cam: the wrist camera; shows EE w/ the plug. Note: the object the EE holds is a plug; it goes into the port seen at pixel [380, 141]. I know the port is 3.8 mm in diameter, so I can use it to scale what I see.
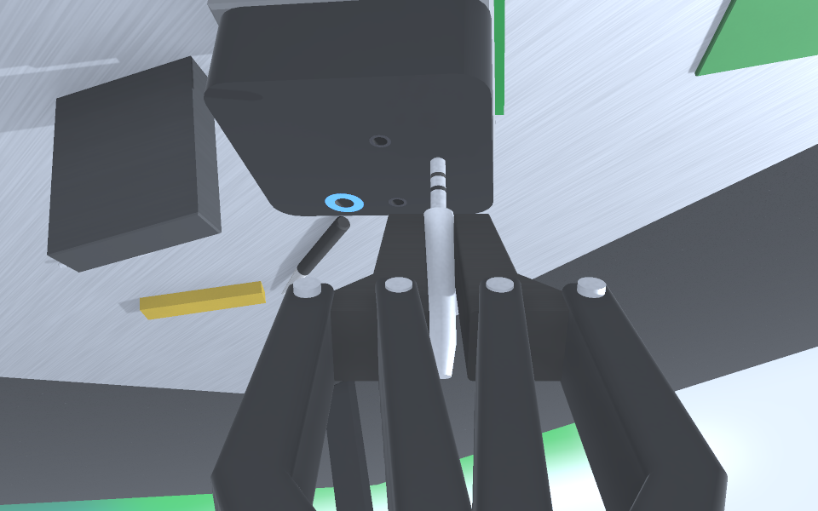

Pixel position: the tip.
[437, 159]

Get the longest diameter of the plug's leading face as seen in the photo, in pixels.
10 px

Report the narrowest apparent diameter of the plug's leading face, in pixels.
5 px

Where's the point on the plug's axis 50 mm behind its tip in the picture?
[440, 372]

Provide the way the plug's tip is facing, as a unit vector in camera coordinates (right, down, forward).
[0.00, -0.92, 0.39]

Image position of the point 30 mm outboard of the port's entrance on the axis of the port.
[371, 246]

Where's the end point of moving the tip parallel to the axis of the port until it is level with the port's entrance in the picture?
[439, 112]

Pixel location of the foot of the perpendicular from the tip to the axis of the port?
[376, 186]

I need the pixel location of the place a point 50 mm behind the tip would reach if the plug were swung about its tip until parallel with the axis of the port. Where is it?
[429, 370]

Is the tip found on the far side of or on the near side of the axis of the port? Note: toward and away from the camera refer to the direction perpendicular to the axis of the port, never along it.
near side

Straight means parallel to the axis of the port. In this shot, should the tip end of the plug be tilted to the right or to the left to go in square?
It should be tilted to the right.

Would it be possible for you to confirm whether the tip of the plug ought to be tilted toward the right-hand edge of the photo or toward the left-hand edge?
It ought to be tilted toward the right-hand edge.

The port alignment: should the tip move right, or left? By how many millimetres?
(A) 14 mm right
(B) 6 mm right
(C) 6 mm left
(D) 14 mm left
D

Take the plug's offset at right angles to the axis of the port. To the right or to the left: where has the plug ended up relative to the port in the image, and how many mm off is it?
To the right, 14 mm
